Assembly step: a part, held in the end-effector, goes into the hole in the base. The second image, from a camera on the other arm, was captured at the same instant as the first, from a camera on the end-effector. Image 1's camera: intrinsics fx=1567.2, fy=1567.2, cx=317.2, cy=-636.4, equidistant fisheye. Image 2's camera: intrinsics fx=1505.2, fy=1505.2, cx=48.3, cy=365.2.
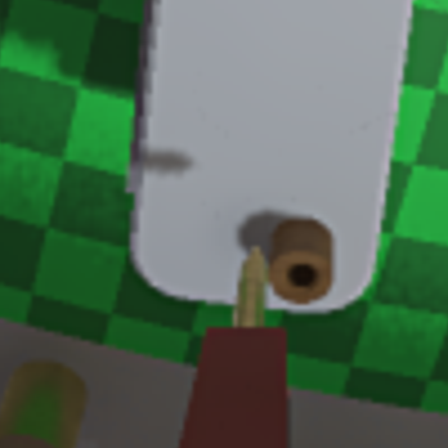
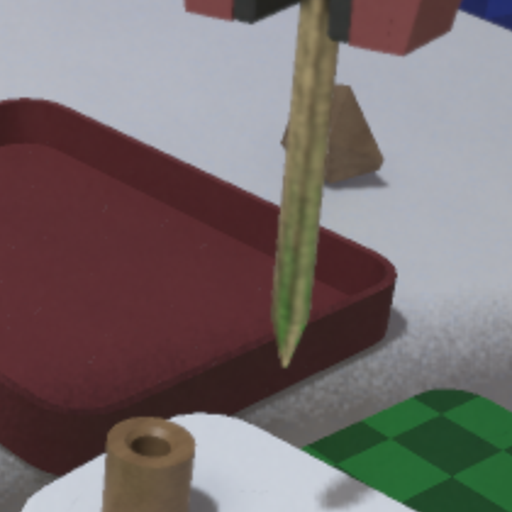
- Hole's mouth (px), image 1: [301, 277]
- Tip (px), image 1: [257, 248]
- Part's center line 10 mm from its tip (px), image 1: [252, 289]
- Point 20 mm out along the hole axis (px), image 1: [299, 352]
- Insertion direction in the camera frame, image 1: [0.00, 0.06, 1.00]
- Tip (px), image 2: [284, 365]
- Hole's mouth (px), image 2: [151, 441]
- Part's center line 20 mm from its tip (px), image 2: [304, 169]
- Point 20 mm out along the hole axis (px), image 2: [167, 266]
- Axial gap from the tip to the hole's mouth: 10.9 mm
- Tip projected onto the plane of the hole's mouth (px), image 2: [271, 459]
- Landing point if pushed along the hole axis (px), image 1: [260, 211]

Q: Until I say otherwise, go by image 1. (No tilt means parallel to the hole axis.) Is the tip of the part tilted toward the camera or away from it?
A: toward

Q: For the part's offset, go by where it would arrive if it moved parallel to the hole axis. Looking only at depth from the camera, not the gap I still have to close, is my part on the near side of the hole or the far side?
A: It's on the near side.

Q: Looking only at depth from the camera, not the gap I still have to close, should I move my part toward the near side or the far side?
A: Toward the far side.

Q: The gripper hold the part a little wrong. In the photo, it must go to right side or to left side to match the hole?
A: Right side

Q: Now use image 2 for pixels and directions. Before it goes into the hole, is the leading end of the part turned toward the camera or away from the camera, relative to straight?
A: toward
